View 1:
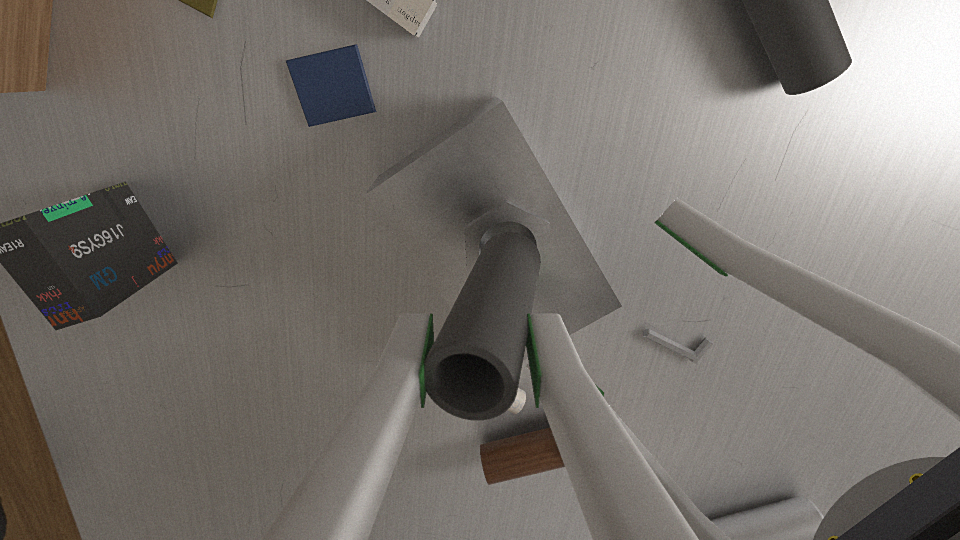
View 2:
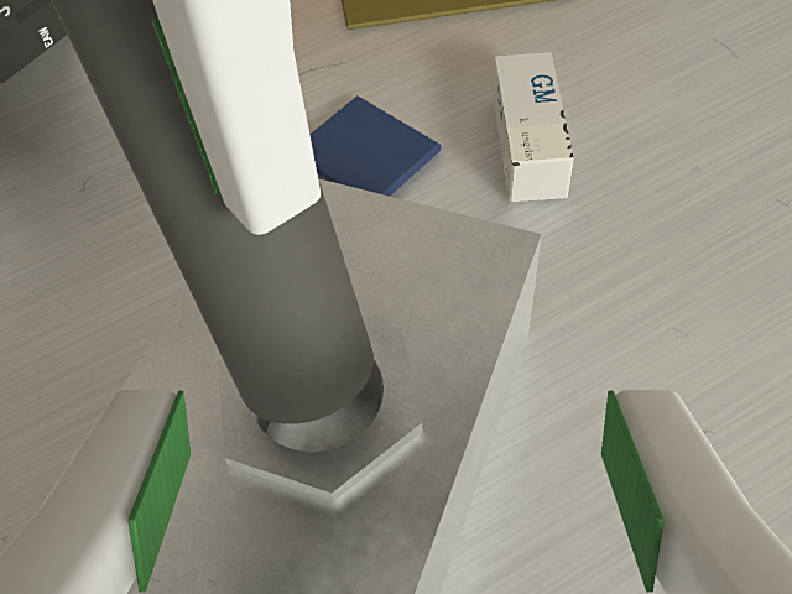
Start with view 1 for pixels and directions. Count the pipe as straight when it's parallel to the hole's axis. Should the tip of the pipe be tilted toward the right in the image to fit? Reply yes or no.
no

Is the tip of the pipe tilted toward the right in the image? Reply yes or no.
yes

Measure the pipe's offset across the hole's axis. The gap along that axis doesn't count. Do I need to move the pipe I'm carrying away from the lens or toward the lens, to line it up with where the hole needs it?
I need to move it toward the lens.

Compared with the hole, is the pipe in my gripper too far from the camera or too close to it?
It's too far from the camera.
